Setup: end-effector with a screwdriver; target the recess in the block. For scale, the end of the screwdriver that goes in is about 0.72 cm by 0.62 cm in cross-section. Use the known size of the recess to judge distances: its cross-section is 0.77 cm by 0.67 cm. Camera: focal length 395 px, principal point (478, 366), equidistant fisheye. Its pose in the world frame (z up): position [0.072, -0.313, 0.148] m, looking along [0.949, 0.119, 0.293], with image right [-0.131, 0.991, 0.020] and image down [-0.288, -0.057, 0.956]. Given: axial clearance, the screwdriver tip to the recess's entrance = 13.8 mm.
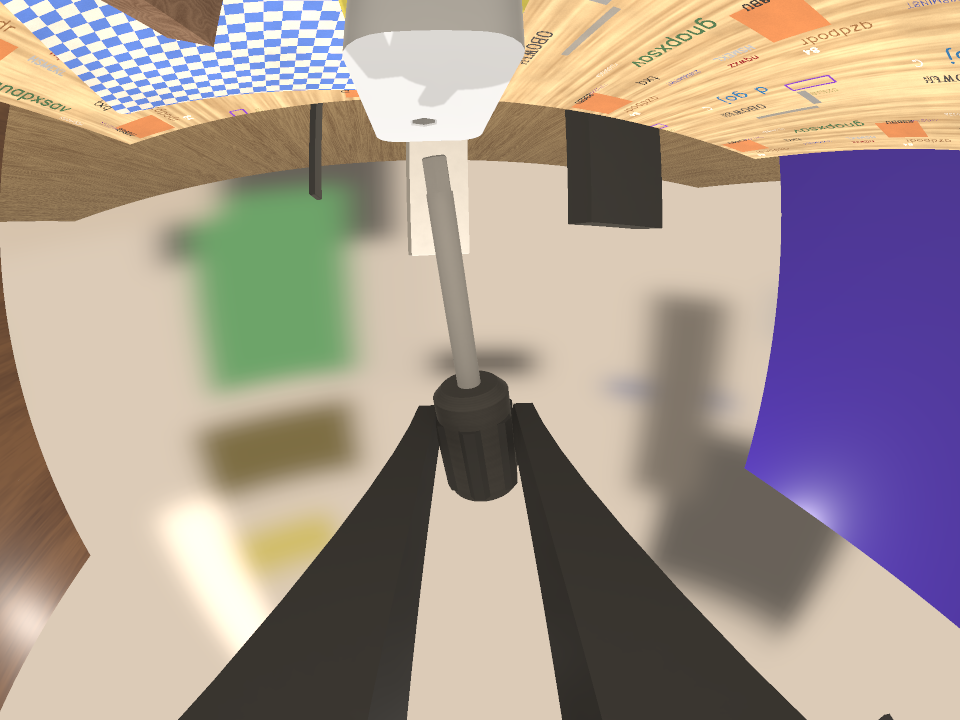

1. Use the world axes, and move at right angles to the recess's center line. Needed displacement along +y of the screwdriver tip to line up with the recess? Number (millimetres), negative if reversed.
-2.6
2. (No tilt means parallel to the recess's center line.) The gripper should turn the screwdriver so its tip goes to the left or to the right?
So the tip goes to the right.
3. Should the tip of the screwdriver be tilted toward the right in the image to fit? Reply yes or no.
yes
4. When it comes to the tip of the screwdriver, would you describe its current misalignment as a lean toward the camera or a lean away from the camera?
Toward
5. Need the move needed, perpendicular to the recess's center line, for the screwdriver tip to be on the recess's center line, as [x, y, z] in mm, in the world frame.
[11.3, -2.6, 0.0]
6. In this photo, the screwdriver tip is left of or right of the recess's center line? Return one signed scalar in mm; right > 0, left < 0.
2.8
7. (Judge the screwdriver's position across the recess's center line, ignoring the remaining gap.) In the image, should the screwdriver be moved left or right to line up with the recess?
Left
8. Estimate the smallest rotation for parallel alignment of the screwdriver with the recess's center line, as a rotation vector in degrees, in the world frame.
[7, -7, 0]
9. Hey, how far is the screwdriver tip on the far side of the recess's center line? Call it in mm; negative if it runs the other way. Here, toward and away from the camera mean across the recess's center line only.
-11.3
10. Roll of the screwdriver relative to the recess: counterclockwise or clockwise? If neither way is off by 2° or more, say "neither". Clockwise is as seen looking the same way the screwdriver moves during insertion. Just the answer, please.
Counterclockwise
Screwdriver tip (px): (434, 156)
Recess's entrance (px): (423, 122)
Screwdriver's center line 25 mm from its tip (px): (447, 246)
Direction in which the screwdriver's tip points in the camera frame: [-0.13, -0.90, -0.42]
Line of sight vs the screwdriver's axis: 84°
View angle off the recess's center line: 71°
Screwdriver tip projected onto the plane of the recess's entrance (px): (433, 109)
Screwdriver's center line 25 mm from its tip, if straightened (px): (436, 247)
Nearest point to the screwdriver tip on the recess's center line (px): (424, 165)
